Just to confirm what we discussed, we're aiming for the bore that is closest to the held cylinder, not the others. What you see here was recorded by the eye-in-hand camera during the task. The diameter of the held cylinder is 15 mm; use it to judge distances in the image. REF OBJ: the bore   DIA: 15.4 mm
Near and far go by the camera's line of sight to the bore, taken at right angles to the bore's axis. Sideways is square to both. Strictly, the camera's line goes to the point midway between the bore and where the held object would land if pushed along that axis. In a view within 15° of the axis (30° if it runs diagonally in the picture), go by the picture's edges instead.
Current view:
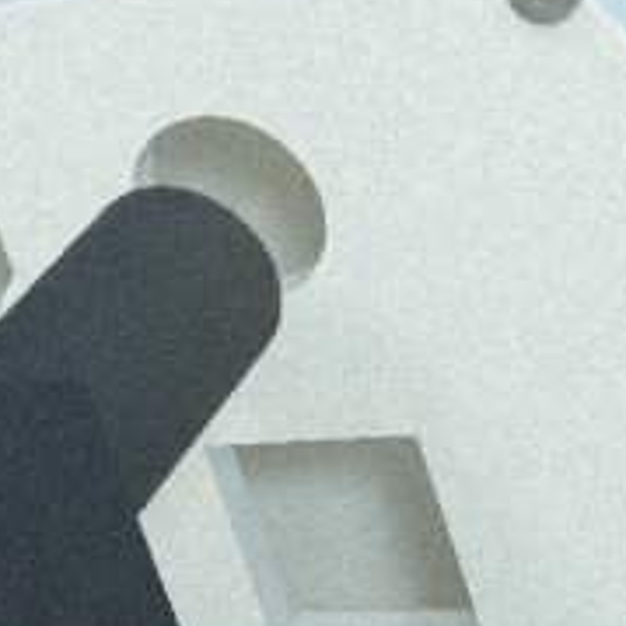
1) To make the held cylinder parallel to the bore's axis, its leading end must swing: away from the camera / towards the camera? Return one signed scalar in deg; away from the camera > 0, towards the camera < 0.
0

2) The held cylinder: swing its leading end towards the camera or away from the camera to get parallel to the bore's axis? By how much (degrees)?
0°
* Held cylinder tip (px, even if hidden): (193, 267)
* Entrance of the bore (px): (227, 210)
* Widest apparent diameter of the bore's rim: 210 px
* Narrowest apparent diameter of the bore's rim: 167 px
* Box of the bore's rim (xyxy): [131, 115, 326, 301]
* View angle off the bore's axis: 36°
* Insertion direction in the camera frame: [0.51, -0.41, 0.76]
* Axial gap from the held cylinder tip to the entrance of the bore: 8 mm
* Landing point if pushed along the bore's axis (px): (236, 217)
